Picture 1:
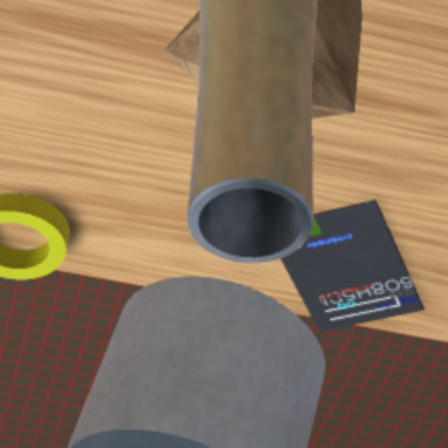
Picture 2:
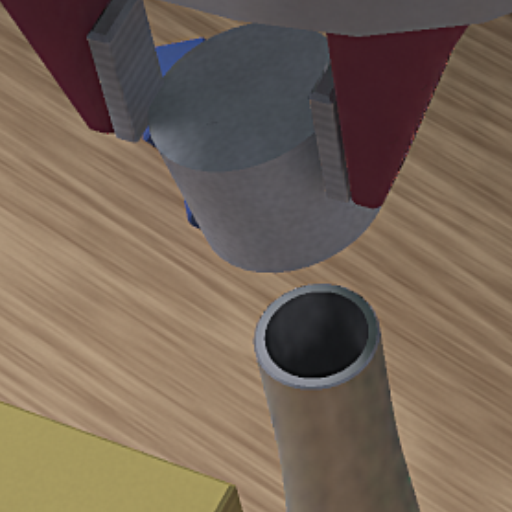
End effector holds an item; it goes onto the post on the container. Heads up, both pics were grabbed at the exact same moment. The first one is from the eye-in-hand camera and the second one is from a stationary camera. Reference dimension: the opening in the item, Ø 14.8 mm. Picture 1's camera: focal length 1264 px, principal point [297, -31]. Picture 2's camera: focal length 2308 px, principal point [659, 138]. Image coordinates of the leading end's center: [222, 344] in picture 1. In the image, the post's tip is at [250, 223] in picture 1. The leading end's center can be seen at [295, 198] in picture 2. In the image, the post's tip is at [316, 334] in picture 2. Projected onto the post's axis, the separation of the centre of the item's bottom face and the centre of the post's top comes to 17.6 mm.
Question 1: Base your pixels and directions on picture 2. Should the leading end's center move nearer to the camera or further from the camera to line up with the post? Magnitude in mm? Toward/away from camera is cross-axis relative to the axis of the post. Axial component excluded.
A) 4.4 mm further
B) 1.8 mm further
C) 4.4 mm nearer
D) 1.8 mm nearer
C

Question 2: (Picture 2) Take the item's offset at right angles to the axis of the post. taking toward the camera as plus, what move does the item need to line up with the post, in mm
+4.4 mm

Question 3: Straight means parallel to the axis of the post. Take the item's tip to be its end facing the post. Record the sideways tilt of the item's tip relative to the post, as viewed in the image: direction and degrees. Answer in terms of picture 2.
Right, 10°

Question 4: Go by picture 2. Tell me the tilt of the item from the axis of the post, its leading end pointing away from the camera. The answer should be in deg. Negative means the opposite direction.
-7

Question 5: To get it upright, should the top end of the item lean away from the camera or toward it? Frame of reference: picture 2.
toward
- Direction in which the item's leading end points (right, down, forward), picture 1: [0.21, -0.59, 0.78]
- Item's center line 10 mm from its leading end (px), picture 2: [263, 131]
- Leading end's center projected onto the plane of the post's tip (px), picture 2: [315, 298]
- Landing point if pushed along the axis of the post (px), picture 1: [230, 196]

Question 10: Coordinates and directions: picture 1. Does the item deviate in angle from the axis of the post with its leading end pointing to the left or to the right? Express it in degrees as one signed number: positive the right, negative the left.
12
